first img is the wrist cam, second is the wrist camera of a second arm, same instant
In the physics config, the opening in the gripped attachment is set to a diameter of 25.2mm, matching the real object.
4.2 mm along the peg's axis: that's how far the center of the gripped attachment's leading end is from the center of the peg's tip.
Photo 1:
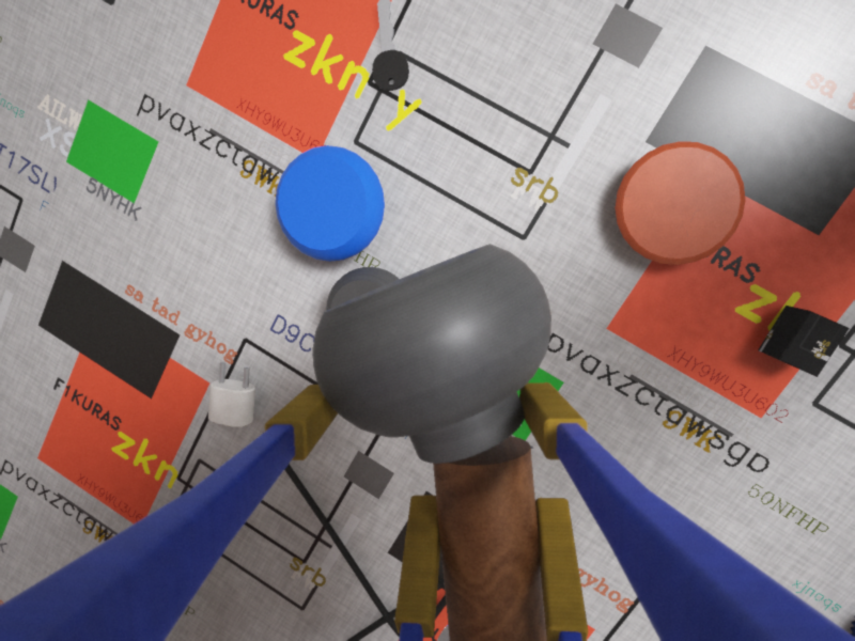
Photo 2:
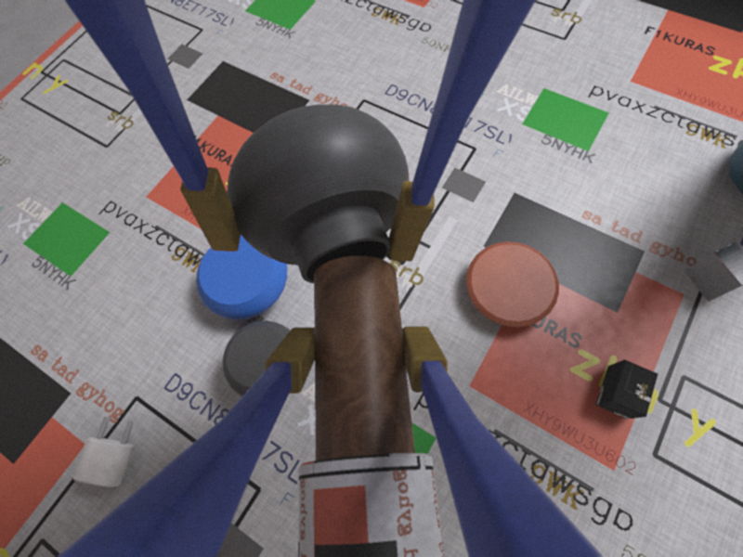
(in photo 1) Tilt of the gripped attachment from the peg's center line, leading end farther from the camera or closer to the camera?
Farther

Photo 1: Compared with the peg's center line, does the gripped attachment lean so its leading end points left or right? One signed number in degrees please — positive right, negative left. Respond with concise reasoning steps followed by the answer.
Leading end at (470, 432)
30 mm back along its center line: (424, 319)
If it were straight, that would be at (459, 310)
The difference has a component of 35.6 px left
At about 4.18 px/mm, that's 35.6 / 4.18 = 8.5 mm
Its rear end leans asin(8.5 / 30) = 16° that way, so its leading end points right
Answer: +16
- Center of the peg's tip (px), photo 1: (480, 448)
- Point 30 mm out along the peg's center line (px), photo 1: (469, 326)
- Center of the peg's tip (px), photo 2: (355, 276)
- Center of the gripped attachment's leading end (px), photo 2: (347, 262)
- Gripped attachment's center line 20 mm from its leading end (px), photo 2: (326, 206)
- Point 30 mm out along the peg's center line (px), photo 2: (350, 193)
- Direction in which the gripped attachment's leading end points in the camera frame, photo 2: [0.34, 0.89, -0.31]
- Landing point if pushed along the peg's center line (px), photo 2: (348, 275)
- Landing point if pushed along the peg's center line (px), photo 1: (472, 449)

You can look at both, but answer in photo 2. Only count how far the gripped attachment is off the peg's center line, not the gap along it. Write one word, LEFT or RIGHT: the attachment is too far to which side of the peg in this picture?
LEFT

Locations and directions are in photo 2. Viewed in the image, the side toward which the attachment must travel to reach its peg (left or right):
Right
